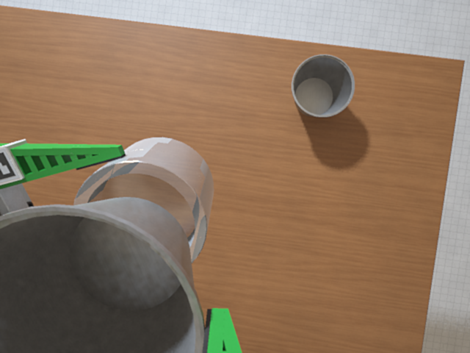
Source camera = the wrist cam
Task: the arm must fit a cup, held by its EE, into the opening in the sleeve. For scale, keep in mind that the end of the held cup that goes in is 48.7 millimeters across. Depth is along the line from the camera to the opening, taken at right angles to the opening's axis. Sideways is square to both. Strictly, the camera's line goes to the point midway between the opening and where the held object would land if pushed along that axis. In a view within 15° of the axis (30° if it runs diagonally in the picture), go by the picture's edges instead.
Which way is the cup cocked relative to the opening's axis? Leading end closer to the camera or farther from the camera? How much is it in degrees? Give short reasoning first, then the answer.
If it were straight, the cup would be seen about 37° from end-on
It's seen about 29° from end-on
Its tail end leans 37 - 29 = 8° closer to the camera, so its leading end points farther from the camera
So: Farther, 8°
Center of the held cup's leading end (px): (130, 256)
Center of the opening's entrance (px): (139, 225)
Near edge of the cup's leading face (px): (160, 206)
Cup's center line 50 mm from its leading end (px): (67, 340)
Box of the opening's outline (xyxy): [84, 173, 194, 271]
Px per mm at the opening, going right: 2.1
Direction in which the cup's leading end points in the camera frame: [-0.02, -0.17, 0.99]
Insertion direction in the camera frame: [0.00, -0.33, 0.95]
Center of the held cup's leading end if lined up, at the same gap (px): (122, 255)
